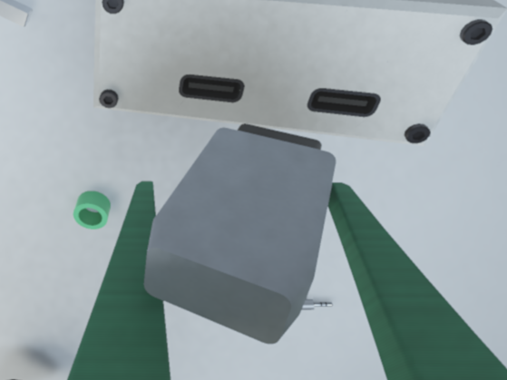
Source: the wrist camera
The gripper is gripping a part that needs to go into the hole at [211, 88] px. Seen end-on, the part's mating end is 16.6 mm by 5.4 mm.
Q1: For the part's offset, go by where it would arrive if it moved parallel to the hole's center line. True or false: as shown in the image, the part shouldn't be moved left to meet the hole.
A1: False
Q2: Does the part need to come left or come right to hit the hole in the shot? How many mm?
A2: Left, 13.9 mm
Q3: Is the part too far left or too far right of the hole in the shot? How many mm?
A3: Right, 13.9 mm
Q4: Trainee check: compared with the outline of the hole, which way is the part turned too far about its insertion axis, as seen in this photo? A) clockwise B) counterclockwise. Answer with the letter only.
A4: B
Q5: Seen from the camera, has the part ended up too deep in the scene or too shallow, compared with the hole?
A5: Too shallow
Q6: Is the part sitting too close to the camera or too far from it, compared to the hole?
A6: Too close
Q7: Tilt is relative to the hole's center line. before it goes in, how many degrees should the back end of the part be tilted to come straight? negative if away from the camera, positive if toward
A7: -10.7°
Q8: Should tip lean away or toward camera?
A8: toward
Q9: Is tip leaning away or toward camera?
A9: away
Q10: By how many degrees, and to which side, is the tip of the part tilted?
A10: 16.3° to the right
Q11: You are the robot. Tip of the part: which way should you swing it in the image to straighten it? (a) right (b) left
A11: b
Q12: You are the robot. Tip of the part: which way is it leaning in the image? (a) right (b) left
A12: a
